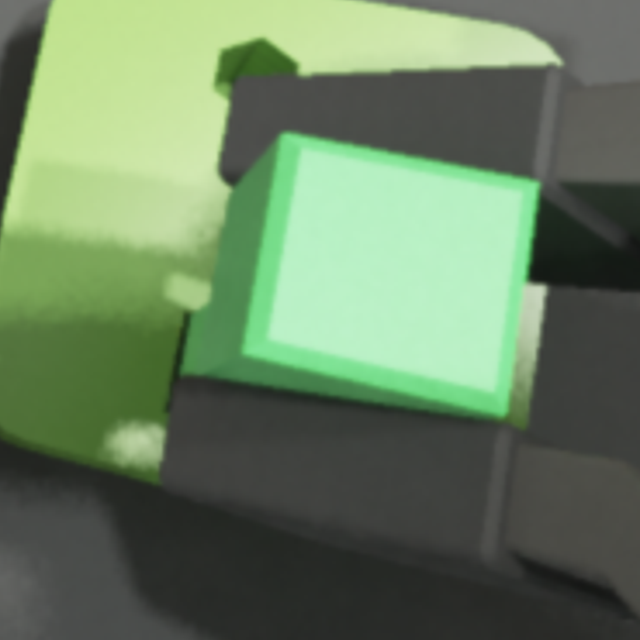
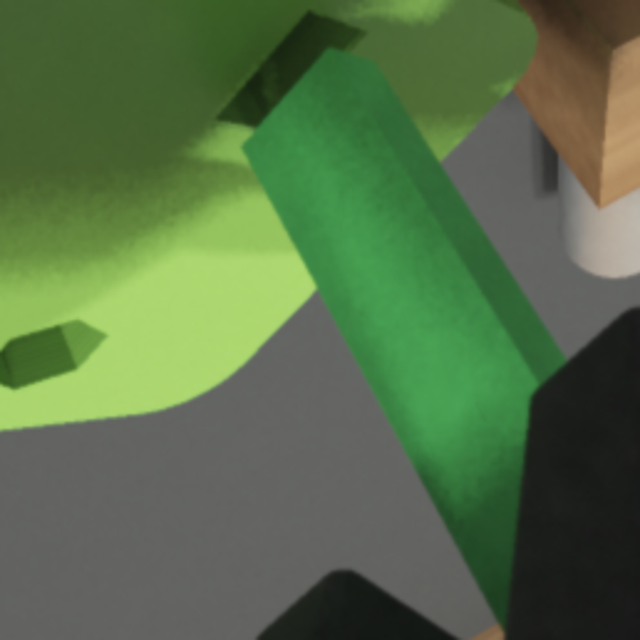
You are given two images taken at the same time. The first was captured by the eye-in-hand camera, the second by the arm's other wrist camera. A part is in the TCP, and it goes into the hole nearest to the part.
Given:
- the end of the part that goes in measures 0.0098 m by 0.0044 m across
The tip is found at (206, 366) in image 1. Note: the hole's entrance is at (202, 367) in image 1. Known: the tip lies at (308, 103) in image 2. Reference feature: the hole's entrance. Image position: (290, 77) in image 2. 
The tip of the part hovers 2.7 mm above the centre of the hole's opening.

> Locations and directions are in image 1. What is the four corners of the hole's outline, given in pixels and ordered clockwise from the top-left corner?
(184, 310), (238, 323), (220, 425), (165, 411)
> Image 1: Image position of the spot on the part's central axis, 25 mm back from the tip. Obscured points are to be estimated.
(257, 338)
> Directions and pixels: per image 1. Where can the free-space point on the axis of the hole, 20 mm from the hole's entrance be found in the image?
(239, 347)
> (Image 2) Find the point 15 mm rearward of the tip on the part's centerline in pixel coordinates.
(409, 275)
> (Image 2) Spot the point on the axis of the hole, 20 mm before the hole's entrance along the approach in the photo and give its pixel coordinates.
(425, 305)
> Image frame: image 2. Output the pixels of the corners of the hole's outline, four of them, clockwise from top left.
(309, 14), (364, 32), (273, 133), (214, 122)
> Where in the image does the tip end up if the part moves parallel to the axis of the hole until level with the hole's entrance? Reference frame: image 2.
(291, 75)
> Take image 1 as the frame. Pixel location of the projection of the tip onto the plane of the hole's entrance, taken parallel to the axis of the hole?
(201, 368)
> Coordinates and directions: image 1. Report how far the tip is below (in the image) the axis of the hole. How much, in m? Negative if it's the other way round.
0.000
